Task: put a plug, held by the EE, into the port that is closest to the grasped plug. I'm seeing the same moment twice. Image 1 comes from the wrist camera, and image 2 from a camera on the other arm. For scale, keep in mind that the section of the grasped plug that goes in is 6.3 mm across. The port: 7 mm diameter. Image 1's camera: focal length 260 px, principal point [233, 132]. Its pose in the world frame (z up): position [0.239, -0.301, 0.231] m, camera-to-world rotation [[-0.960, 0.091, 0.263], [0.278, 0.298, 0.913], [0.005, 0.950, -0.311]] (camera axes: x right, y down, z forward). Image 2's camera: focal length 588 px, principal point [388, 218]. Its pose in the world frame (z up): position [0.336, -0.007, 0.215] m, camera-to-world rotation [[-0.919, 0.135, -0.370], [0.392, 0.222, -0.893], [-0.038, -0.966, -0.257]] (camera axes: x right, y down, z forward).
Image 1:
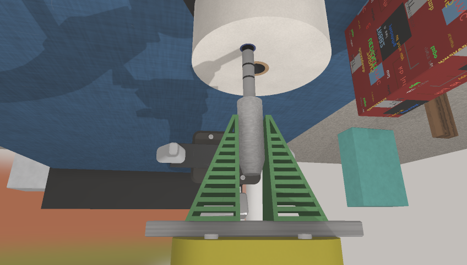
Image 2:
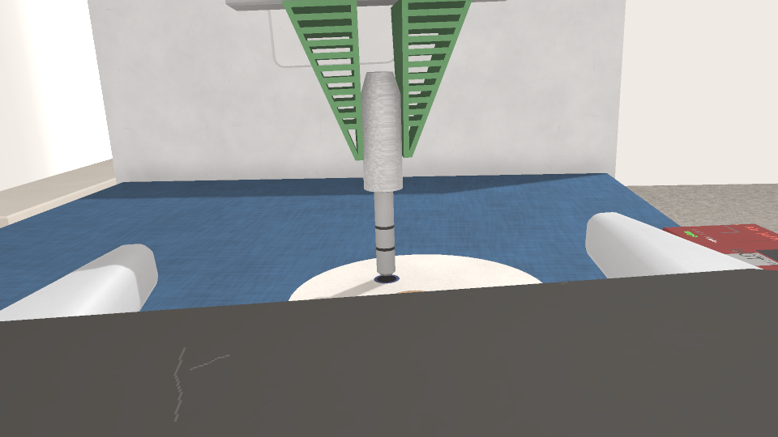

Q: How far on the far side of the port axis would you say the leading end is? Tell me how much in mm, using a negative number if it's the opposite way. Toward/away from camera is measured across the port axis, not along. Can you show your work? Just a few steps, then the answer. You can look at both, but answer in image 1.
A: Image 1: leading end at [247, 51], port at [247, 48]
Image 2: leading end at [386, 273], port at [386, 278]
Let g be the gap along the axis, d the offset away from image 1's camera, and s the offset to the right in image 1
s ≈ -0.1 mm
In image 1 it looks 1.5 mm out along the axis: 0.81 g + 0.59 d = 1.5
In image 2 it looks 1.8 mm out along the axis: 0.94 g - 0.35 d + 0.06 s = 1.8
Solving: g = 1.9 mm, d = -0.1 mm
Answer: -0.1
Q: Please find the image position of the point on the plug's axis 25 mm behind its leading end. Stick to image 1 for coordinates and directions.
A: [249, 92]
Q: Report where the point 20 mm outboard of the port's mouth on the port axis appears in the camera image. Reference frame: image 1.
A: [248, 80]
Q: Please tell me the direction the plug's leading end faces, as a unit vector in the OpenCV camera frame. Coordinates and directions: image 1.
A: [-0.01, -0.95, 0.30]
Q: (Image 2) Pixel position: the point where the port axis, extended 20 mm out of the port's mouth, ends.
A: [384, 222]
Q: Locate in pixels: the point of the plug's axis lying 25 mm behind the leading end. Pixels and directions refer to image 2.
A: [383, 202]
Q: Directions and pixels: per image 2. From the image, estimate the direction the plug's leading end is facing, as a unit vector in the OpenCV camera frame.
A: [0.03, 0.96, 0.26]
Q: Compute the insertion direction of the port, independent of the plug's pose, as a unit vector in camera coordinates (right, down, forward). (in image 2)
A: [0.04, 0.97, 0.26]
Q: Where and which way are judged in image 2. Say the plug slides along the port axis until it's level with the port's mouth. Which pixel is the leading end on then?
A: [386, 278]
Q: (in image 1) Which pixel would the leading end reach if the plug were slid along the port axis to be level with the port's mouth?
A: [247, 48]
